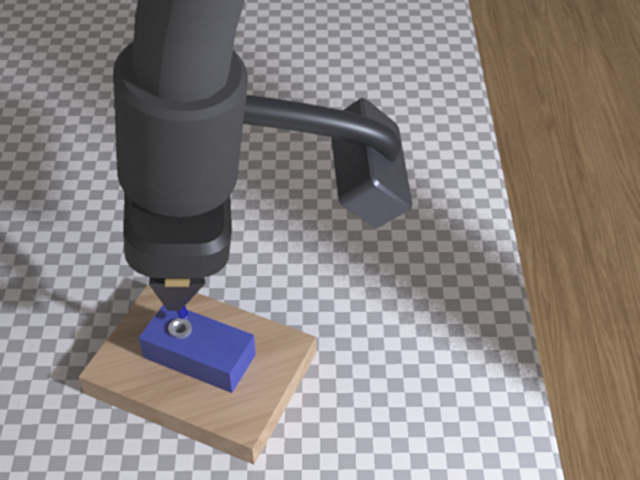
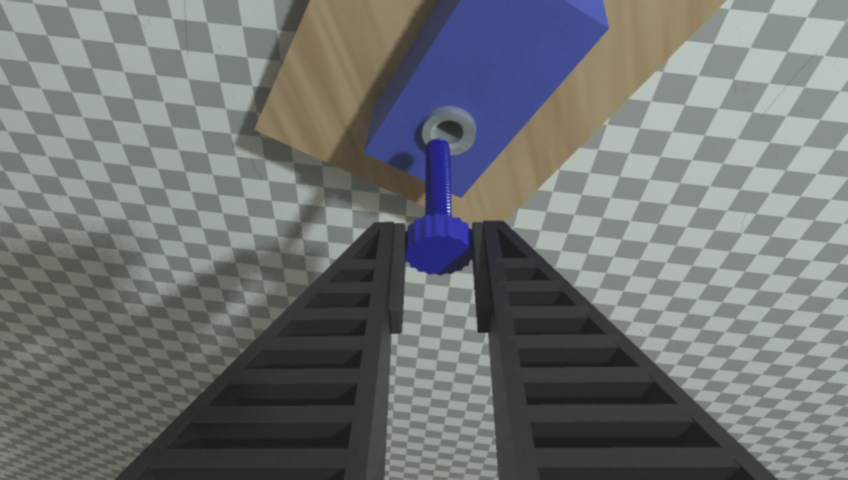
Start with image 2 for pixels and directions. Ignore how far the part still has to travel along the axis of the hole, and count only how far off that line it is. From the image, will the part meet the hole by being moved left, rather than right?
No
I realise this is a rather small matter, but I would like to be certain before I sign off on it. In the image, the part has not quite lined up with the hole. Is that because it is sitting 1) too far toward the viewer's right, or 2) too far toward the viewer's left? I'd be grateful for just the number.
2
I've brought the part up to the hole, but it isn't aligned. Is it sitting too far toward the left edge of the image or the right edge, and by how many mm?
The left edge, 2 mm
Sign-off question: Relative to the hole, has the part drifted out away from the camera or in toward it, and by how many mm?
In toward the camera, 3 mm
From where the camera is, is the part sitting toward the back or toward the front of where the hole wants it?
front
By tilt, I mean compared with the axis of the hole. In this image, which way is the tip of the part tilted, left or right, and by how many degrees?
Left, 5 degrees
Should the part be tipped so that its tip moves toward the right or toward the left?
Its tip should move toward the right.
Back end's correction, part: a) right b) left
b
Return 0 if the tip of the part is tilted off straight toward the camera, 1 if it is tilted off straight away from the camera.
0
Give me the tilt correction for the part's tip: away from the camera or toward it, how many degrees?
Away from the camera, 4°
